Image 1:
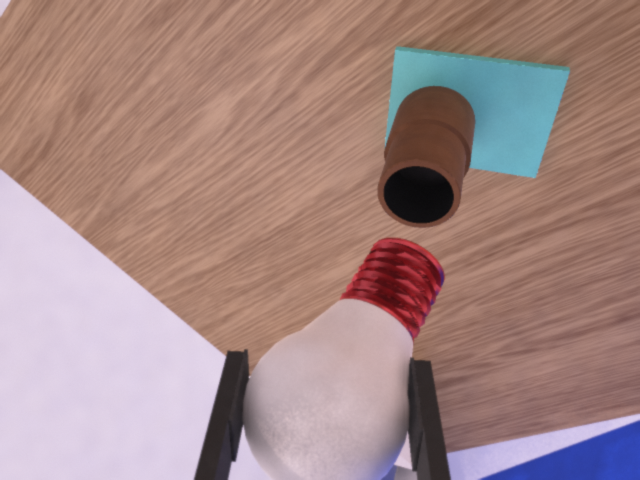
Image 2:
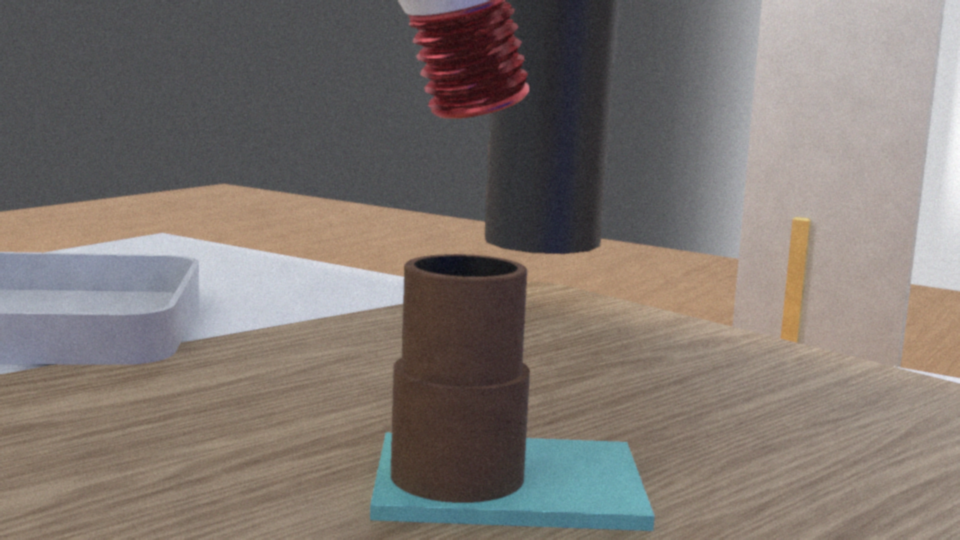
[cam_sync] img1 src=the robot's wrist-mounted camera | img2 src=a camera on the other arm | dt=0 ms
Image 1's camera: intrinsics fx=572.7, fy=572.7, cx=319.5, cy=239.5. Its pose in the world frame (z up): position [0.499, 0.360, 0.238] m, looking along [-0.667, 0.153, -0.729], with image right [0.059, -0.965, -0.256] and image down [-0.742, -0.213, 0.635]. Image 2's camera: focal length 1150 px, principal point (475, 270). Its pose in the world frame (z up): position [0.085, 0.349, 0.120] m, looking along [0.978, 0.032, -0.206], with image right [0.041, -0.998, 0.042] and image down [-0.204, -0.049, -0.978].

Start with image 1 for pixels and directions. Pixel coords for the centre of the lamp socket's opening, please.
(418, 195)

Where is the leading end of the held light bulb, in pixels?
(408, 263)

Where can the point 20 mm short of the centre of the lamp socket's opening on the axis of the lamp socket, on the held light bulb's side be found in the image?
(410, 228)

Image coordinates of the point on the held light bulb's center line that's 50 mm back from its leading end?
(333, 396)

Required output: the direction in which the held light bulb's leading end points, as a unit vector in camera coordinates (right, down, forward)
[0.49, -0.71, 0.51]

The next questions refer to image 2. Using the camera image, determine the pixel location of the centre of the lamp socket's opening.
(465, 265)

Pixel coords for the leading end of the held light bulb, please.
(480, 101)

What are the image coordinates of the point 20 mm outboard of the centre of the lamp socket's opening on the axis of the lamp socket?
(469, 187)

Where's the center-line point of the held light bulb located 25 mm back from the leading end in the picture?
(458, 3)

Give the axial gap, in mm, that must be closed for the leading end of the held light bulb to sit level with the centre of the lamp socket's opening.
41.1 mm

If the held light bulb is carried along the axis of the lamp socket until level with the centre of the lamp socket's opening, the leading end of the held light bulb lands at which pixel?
(473, 263)

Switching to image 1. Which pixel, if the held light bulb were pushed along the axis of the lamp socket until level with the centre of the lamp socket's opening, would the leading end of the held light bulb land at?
(424, 189)

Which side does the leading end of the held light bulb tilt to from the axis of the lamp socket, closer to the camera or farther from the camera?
closer

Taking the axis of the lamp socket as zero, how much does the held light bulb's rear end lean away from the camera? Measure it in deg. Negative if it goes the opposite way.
13

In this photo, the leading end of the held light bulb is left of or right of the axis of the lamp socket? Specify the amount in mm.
right, 1.8 mm

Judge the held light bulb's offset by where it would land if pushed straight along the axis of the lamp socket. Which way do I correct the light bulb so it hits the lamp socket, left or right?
left

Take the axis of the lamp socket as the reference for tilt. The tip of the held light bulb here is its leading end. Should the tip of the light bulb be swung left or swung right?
It should be swung left.

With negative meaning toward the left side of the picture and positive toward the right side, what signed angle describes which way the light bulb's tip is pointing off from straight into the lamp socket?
+14°

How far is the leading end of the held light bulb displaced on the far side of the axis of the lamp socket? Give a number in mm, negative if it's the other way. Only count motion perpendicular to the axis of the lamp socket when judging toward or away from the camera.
-3.3

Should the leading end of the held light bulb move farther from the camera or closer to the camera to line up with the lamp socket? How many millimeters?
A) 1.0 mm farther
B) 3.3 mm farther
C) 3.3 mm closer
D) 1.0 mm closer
B

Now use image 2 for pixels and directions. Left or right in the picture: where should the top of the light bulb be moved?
Right
